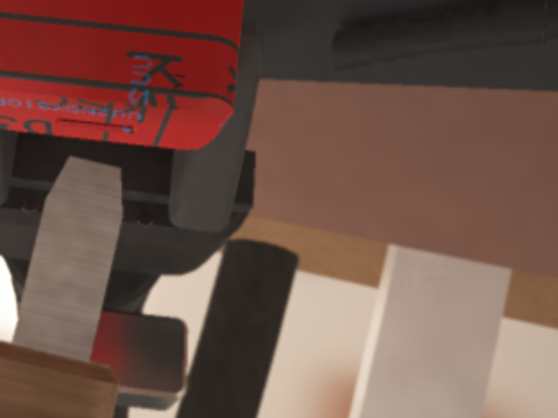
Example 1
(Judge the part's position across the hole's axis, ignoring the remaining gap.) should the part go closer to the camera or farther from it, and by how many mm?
farther from the camera, 9.8 mm
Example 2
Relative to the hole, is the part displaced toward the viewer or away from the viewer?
Toward the viewer
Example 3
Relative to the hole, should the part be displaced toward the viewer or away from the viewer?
Away from the viewer
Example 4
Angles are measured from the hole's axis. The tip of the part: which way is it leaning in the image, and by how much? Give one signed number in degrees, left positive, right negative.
-7°
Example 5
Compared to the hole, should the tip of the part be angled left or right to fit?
Left.
